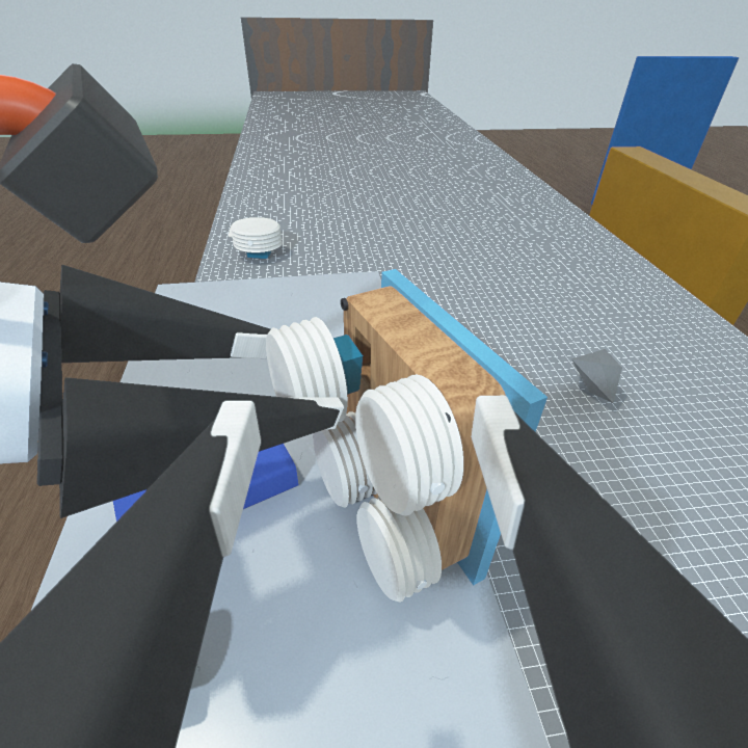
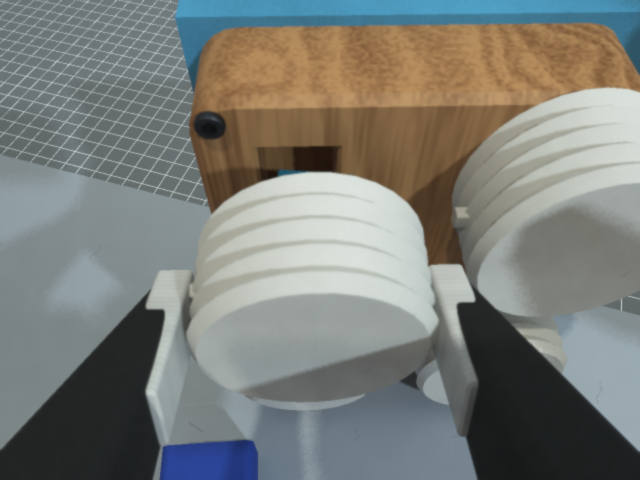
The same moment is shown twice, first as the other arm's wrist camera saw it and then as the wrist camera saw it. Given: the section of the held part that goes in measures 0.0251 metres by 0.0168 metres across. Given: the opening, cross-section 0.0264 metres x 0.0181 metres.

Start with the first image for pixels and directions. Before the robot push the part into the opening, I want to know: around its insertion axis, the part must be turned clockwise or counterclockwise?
Counterclockwise
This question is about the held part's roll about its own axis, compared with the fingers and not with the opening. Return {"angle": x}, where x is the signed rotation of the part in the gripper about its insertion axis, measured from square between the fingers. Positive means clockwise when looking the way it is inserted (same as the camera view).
{"angle": 8}
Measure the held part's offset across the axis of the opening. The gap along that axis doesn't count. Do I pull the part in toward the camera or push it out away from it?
Push it out away from the camera, 1.5 mm.
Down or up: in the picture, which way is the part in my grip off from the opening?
down
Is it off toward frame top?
No
